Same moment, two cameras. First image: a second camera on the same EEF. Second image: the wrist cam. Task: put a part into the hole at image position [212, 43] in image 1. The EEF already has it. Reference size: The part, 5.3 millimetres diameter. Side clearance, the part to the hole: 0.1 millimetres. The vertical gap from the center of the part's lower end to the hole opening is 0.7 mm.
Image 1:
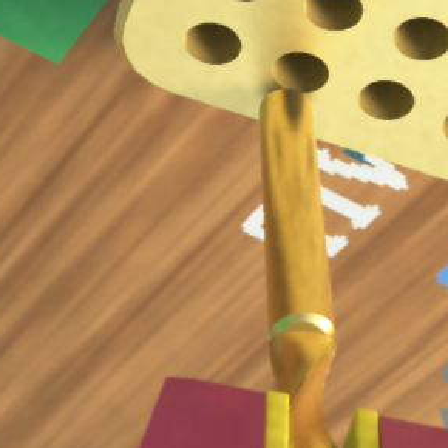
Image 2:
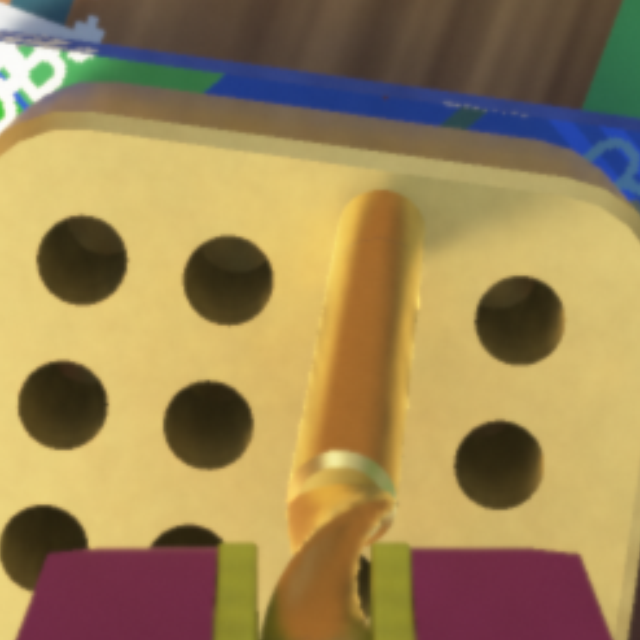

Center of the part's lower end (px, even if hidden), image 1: [285, 108]
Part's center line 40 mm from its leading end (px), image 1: [306, 394]
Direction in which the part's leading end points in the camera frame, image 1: [-0.05, -0.49, 0.87]
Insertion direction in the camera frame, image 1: [0.08, -0.67, 0.74]
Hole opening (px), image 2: [520, 320]
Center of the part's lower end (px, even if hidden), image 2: [382, 227]
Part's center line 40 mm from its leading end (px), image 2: [331, 569]
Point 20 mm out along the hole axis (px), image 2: [550, 392]
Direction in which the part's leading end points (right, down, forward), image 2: [0.08, -0.30, 0.95]
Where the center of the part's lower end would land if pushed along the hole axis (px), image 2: [382, 225]
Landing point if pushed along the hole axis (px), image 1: [286, 103]
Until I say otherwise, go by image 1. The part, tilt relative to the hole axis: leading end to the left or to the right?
Left
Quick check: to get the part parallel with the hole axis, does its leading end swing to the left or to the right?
Right
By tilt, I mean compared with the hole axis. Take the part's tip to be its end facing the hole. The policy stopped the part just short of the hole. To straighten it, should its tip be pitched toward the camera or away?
Its tip should be pitched toward the camera.
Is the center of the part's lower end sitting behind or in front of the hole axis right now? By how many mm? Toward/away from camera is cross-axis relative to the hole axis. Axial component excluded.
Behind, 6 mm
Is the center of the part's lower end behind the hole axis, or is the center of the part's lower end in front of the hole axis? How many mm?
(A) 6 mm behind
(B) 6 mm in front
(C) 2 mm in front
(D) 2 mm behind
A
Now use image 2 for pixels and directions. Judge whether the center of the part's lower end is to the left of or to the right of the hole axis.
Left
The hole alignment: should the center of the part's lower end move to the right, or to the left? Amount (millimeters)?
Right, 8 mm
